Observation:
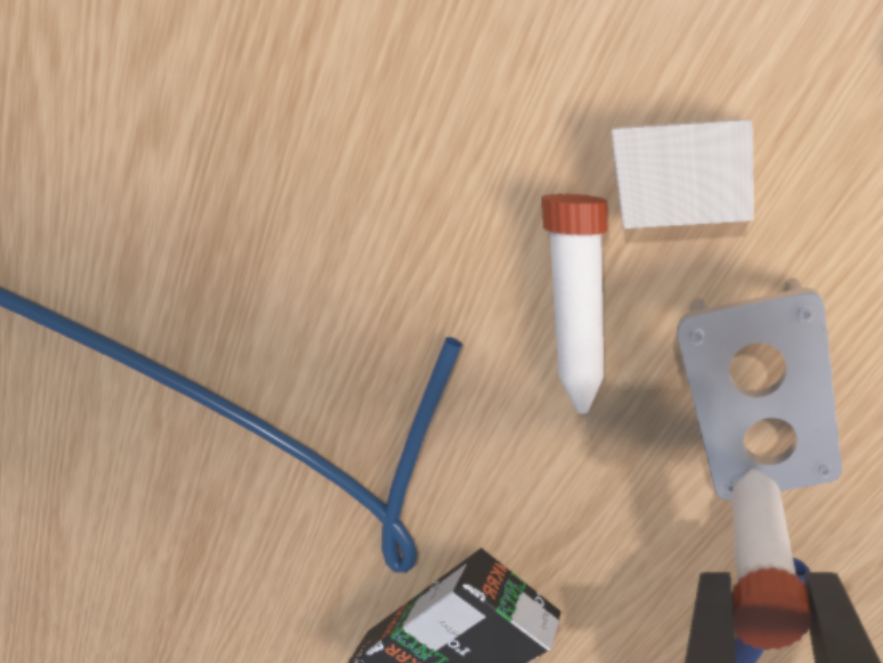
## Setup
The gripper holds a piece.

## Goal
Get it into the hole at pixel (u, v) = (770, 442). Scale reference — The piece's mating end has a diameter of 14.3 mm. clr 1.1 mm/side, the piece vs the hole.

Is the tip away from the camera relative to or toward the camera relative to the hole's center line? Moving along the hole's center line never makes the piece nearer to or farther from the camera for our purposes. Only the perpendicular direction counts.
Away
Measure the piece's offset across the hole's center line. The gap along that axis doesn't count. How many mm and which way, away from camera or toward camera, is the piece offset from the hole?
9.0 mm away from the camera.
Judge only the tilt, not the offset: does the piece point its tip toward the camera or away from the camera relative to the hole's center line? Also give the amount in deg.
1° away
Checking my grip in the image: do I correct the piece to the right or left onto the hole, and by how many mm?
Right, 6.7 mm
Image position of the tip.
(753, 473)
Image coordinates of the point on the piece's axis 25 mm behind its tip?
(758, 519)
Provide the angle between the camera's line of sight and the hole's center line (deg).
29
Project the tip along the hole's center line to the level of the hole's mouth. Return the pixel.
(752, 470)
